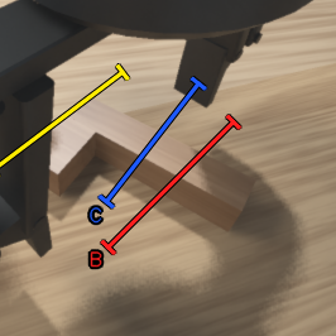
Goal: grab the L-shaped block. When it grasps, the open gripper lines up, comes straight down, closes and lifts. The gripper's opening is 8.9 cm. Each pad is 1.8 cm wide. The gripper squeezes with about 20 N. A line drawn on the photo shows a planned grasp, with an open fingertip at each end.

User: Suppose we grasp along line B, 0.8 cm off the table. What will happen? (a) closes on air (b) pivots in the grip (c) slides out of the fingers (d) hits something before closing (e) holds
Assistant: e
